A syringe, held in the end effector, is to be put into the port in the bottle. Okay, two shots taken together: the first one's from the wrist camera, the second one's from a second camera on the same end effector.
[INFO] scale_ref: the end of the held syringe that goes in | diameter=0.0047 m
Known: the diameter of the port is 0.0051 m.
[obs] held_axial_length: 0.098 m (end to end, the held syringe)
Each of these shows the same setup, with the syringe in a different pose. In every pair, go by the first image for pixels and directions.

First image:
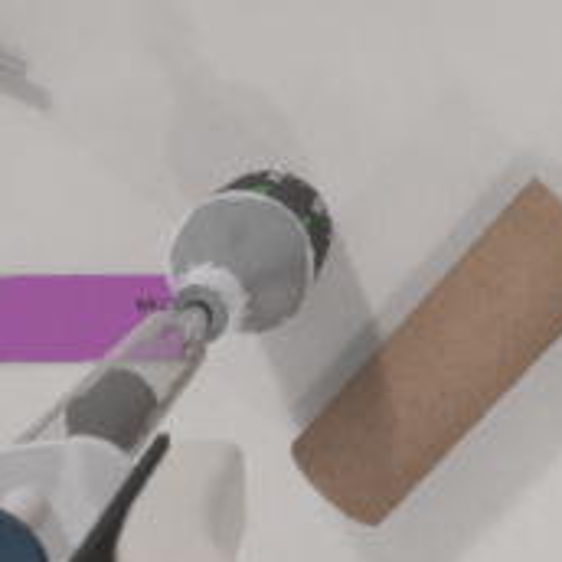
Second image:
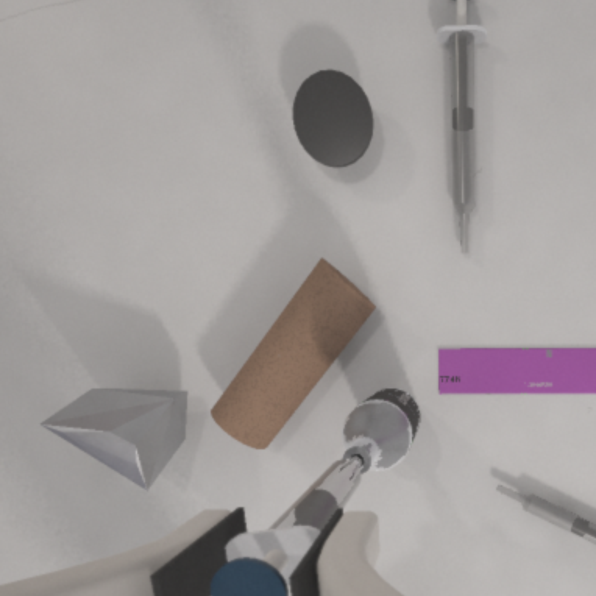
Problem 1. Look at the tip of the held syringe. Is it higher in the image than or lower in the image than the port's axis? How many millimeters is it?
0 mm
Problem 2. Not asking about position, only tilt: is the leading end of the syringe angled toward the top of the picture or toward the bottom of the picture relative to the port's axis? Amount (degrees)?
0 degrees
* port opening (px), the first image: (197,315)
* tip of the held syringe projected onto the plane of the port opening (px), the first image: (197,315)

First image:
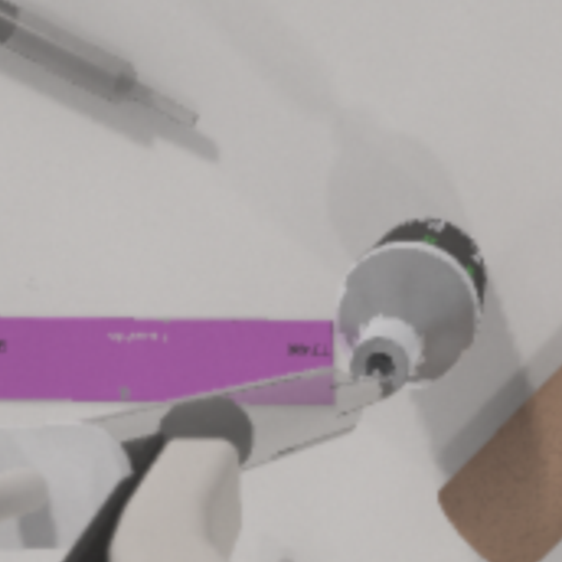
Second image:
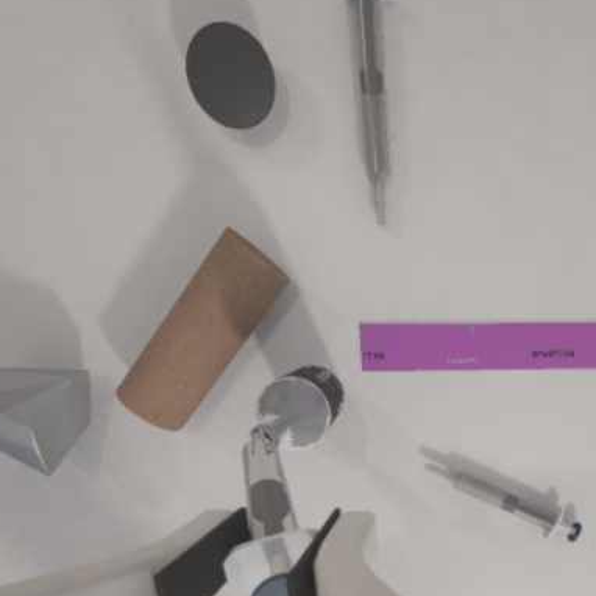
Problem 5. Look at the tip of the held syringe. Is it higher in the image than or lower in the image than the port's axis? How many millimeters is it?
2 mm lower
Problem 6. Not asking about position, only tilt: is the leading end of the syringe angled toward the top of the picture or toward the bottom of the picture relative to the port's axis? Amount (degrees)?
6 degrees down
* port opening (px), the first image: (379,367)
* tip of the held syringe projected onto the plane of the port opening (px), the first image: (385,382)

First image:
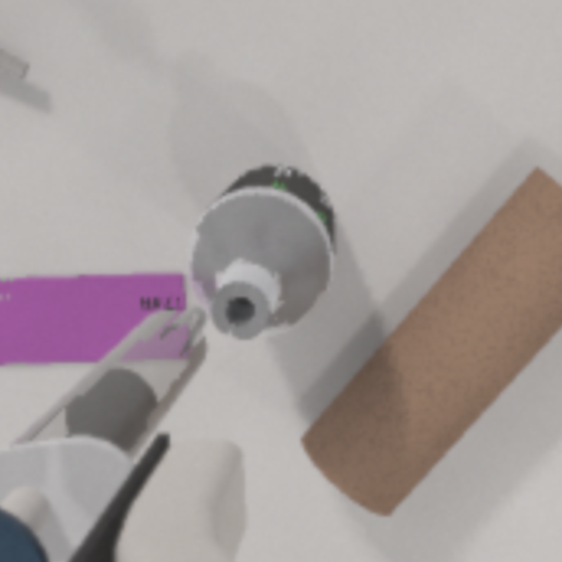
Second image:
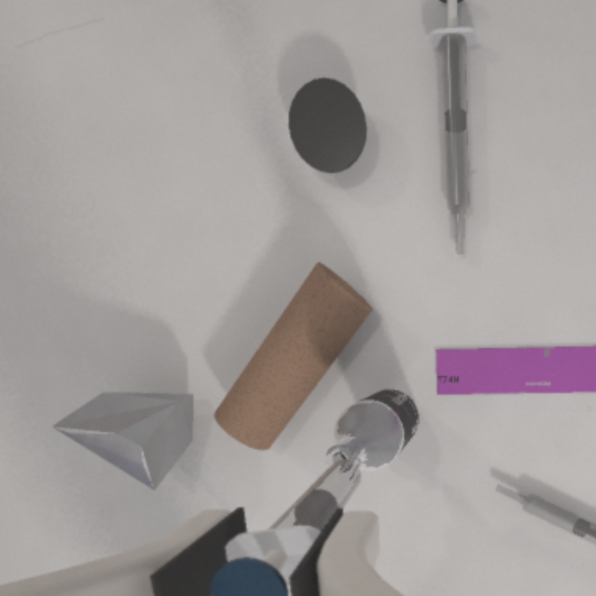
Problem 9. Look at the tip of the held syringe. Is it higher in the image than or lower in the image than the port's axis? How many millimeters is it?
0 mm
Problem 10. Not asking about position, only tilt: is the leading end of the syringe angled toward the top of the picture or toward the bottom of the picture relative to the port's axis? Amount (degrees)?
0 degrees
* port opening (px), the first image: (240,311)
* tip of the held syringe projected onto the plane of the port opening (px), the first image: (198,312)

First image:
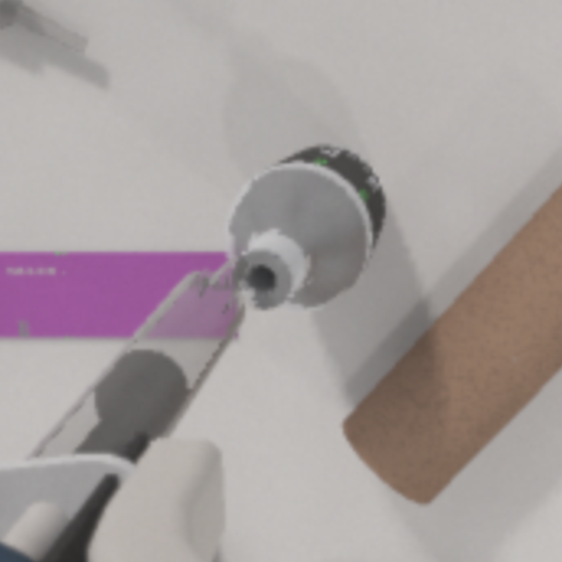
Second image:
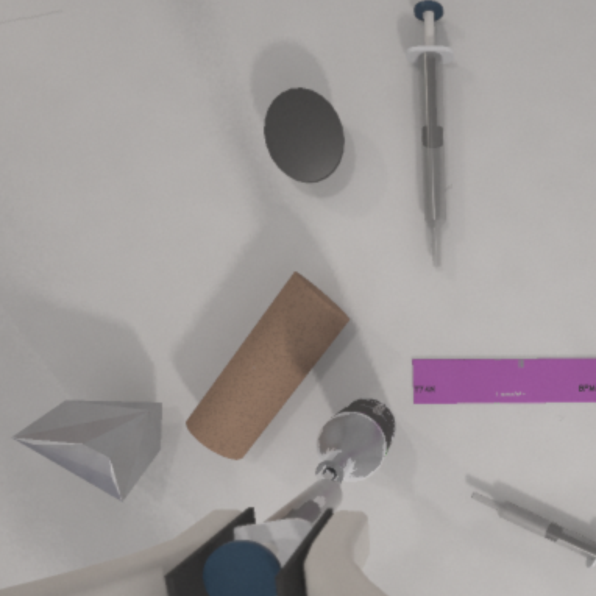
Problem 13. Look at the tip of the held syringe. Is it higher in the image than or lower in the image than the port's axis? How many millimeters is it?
3 mm higher
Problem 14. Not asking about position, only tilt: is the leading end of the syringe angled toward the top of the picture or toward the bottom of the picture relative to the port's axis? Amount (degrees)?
7 degrees up
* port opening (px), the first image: (261,280)
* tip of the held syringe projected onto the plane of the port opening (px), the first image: (243,262)
